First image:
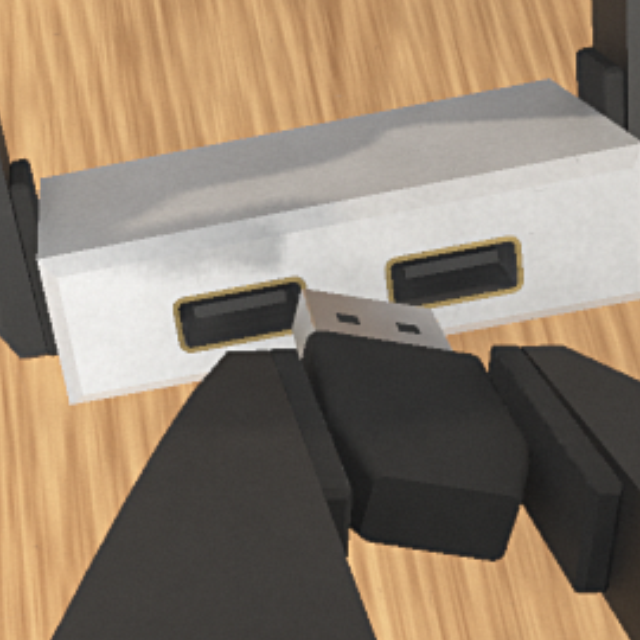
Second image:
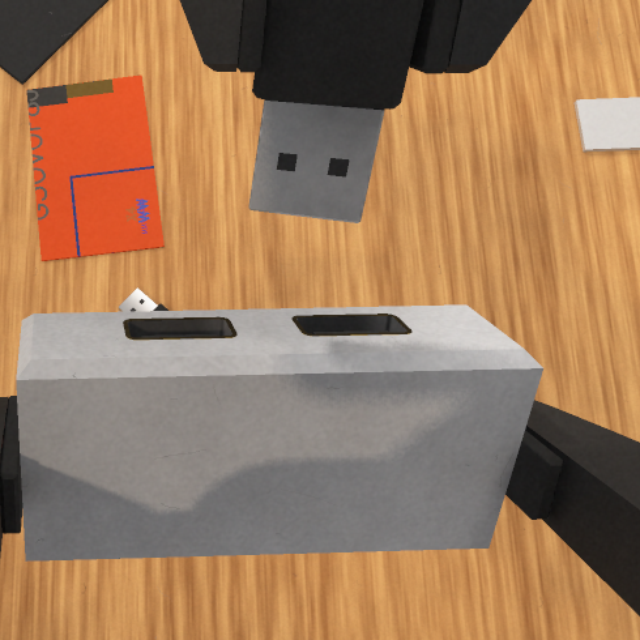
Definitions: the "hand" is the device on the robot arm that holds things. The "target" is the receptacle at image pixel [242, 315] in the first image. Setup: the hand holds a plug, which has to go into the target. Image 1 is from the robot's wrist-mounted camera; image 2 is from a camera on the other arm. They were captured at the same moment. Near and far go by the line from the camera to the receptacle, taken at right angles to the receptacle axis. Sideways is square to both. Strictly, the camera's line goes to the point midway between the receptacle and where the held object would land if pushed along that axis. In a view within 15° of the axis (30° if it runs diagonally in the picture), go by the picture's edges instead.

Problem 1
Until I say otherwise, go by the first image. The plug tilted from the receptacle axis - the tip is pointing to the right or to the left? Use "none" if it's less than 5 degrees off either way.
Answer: none
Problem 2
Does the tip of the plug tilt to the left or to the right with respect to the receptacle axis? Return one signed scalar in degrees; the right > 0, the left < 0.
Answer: 3
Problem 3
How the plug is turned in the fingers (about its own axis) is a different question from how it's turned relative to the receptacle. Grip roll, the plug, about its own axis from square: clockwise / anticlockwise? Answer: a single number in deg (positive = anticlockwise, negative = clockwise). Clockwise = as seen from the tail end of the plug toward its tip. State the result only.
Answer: -10
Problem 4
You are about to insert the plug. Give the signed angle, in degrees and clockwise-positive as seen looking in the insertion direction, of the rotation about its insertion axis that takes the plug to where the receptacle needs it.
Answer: -20°
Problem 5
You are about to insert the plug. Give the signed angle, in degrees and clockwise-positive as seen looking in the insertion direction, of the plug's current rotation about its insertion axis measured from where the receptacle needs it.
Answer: +20°
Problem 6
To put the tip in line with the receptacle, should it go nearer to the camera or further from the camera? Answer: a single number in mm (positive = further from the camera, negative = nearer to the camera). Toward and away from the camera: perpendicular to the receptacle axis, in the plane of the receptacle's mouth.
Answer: 2.6
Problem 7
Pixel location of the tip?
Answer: (361, 319)
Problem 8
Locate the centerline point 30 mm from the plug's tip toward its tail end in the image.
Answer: (431, 497)
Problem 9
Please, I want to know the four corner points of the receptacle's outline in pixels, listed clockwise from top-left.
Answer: (177, 303), (299, 280), (306, 326), (185, 349)
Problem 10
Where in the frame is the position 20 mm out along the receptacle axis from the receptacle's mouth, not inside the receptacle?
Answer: (271, 404)
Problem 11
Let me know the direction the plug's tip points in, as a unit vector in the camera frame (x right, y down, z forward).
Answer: [0.04, -0.37, 0.93]
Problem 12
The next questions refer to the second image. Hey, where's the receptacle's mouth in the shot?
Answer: (350, 324)
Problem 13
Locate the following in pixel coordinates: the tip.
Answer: (304, 212)
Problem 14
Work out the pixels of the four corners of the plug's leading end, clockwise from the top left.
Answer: (252, 201), (360, 214), (360, 224), (247, 210)
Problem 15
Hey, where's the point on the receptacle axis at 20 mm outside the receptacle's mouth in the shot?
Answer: (377, 167)
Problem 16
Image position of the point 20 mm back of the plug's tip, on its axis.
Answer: (339, 16)
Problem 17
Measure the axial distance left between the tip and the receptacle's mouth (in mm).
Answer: 16.2 mm
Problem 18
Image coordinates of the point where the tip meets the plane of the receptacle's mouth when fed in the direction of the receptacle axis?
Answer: (287, 342)
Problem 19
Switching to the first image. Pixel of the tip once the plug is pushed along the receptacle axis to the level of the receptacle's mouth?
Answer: (327, 255)
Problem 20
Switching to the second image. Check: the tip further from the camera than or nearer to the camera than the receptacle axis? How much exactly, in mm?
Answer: Nearer, 7.9 mm
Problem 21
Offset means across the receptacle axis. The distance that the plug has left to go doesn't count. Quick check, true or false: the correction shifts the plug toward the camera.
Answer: False
